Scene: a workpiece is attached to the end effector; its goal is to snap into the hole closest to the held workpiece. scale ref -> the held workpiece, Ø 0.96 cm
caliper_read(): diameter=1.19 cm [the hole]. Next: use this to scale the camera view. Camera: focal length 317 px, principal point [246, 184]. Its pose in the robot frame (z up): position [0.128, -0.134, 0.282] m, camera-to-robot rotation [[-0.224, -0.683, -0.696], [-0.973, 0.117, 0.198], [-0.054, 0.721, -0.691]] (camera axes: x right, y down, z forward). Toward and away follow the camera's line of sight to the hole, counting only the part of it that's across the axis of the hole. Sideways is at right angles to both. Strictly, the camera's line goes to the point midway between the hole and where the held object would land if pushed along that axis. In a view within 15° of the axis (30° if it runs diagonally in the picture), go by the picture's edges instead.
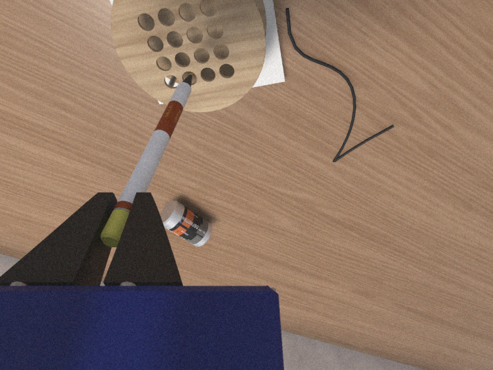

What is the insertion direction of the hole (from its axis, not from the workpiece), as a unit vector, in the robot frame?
[0.00, 0.00, -1.00]
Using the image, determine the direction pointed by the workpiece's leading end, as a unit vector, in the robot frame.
[-0.01, -0.06, -1.00]
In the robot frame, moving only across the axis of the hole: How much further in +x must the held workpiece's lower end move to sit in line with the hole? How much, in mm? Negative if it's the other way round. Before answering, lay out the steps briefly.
Move right ≈ 2.4 mm, along [-0.61, -0.79, 0.00]
Move away from the camera ≈ -4.6 mm, along [-0.79, 0.61, 0.00]
x: 2.4 × -0.61 + -4.6 × -0.79 = 2.2 mm
Answer: 2.2
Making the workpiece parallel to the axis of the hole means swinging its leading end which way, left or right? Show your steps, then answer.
Leading end at [192, 72]
50 mm back along its center line: [173, 111]
If it were straight, that would be at [178, 111]
The difference has a component of 4.5 px left
At about 1.7 px/mm, that's 4.5 / 1.7 = 2.6 mm
Its tail end leans asin(2.6 / 50) = 3° that way, so its leading end points right
Answer: left
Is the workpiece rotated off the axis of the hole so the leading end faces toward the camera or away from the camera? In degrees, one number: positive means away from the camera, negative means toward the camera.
-2
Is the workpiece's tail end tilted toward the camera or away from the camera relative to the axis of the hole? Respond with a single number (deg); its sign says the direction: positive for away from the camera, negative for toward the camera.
2
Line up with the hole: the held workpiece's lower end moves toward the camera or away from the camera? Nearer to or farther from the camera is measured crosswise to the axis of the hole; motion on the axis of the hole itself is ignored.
toward
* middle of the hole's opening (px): [201, 55]
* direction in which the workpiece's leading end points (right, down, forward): [0.12, -0.72, 0.68]
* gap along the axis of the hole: 20.3 mm
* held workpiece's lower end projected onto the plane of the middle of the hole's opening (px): [196, 59]
